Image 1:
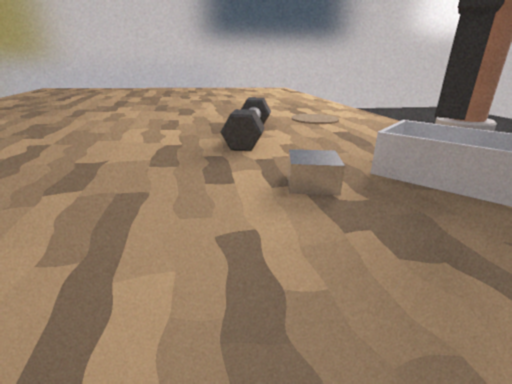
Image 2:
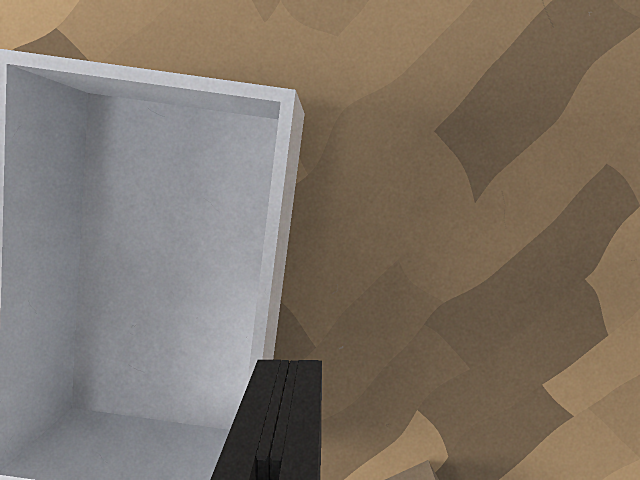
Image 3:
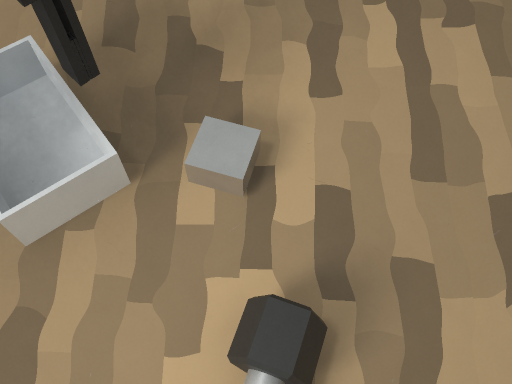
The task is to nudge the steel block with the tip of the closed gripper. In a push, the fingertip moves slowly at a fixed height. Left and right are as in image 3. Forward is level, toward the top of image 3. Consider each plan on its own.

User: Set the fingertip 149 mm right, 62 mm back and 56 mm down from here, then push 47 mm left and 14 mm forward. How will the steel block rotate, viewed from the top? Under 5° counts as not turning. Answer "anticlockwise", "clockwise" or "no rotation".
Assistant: clockwise

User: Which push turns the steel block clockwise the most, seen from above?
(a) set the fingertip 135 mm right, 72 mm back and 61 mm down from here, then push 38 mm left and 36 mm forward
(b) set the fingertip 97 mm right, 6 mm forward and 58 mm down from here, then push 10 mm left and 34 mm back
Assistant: (a)

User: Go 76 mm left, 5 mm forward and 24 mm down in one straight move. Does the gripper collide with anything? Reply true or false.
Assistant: false

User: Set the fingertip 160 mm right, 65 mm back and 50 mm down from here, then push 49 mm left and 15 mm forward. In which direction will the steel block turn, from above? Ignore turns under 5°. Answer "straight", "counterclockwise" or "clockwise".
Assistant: clockwise

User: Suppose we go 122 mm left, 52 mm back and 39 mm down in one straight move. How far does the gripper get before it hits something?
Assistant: About 95 mm
